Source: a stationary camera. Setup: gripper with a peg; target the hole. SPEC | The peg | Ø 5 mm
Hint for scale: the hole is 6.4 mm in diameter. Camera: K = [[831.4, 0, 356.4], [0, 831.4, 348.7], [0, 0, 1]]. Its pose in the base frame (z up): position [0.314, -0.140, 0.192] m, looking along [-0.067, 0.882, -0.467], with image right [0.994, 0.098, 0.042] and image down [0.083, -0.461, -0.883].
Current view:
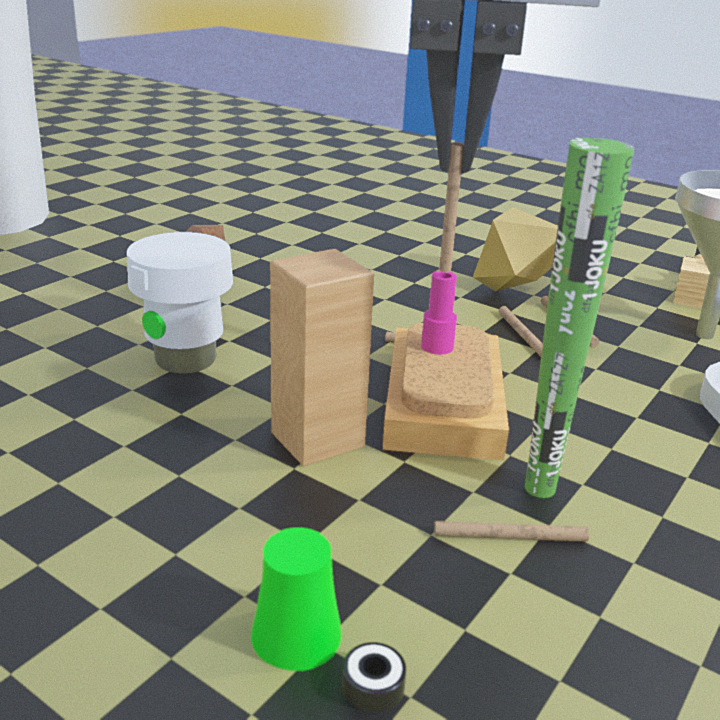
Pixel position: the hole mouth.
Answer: [444, 275]
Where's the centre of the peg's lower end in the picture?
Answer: [445, 270]
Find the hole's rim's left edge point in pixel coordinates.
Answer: [436, 274]
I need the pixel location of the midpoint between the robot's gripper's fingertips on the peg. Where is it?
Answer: [454, 170]
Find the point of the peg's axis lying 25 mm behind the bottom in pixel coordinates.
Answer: [450, 213]
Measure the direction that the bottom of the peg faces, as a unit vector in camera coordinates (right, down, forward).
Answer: [-0.04, 0.87, 0.49]
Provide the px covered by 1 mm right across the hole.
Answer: 2.4
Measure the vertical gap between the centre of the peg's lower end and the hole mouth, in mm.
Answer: 3
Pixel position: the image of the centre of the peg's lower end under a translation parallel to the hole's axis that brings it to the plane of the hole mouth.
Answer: [444, 277]
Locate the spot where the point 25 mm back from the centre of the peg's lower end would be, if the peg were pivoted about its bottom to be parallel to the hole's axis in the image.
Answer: [450, 213]
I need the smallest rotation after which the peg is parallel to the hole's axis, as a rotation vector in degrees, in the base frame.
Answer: [-1, 0, 0]
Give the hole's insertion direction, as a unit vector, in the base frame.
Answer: [0.00, 0.00, -1.00]
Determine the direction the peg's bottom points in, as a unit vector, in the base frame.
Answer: [0.00, 0.02, -1.00]
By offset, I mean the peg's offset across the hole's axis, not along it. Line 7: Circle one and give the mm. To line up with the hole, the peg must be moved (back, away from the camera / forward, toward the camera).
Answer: Back, away from the camera, 2 mm
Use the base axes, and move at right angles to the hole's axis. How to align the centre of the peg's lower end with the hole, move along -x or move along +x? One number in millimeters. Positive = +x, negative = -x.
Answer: 0
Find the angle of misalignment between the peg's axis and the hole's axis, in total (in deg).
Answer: 1
